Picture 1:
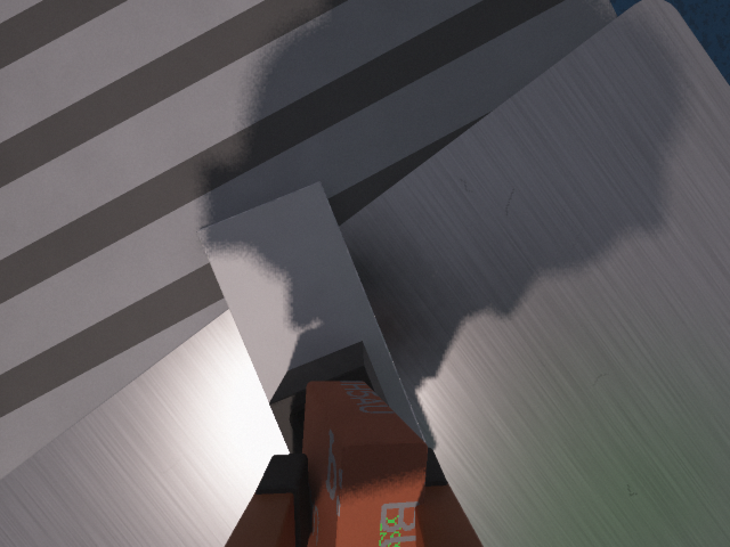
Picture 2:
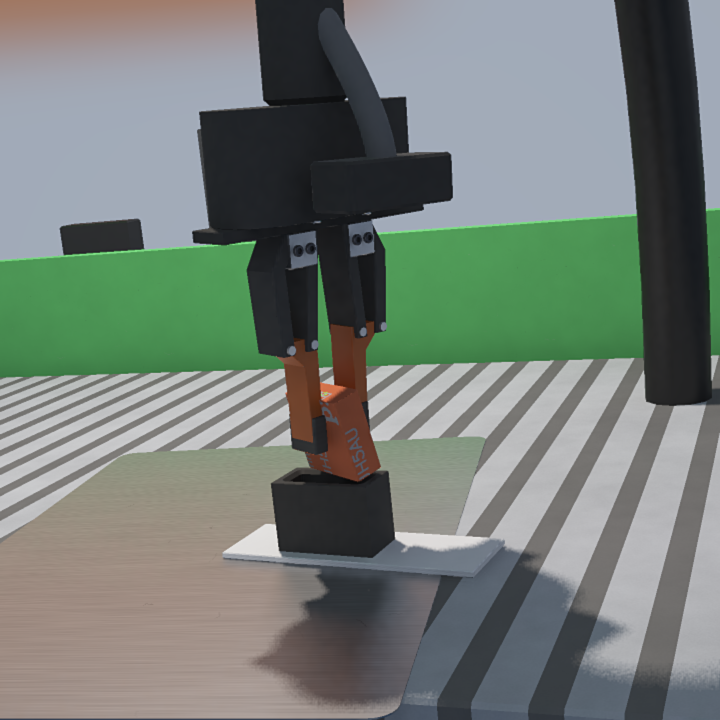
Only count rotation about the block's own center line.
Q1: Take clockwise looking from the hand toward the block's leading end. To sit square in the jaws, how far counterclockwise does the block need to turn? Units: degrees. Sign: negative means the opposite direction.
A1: +6

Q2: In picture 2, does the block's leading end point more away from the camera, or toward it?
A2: Away
